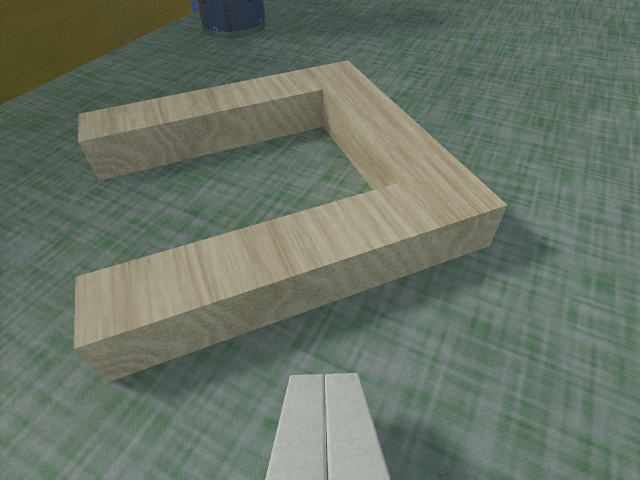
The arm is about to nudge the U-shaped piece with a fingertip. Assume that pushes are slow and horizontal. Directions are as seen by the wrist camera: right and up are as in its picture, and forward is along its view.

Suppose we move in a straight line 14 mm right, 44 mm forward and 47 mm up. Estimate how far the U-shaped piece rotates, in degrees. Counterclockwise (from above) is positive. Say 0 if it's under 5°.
7

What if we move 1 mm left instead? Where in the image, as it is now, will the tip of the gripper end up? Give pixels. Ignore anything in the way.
(320, 407)
